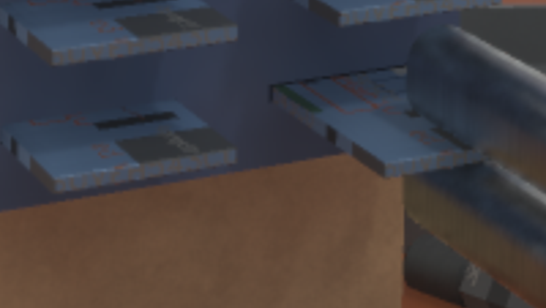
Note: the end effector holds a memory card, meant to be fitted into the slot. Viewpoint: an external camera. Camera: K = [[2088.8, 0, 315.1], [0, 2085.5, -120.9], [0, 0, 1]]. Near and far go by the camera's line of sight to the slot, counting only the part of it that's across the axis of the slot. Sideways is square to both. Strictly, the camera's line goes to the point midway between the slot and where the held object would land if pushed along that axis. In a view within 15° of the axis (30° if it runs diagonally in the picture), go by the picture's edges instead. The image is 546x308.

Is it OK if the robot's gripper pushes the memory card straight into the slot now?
Yes. It's lined up and straight, so guide it straight in.

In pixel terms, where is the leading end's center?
(351, 82)

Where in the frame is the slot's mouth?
(349, 81)

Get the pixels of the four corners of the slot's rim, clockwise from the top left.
(269, 84), (427, 61), (426, 78), (269, 103)

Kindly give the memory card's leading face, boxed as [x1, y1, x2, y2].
[272, 63, 427, 101]

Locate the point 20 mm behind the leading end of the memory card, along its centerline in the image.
(422, 126)

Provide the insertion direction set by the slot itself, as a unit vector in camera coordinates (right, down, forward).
[-0.45, -0.21, 0.87]

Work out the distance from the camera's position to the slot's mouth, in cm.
28.8 cm

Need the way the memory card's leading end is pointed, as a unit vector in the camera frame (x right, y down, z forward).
[-0.45, -0.20, 0.87]

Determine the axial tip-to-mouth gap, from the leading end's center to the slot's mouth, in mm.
0.2 mm

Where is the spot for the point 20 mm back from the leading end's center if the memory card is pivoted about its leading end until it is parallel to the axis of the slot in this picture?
(423, 128)

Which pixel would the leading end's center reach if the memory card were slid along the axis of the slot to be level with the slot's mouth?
(350, 81)
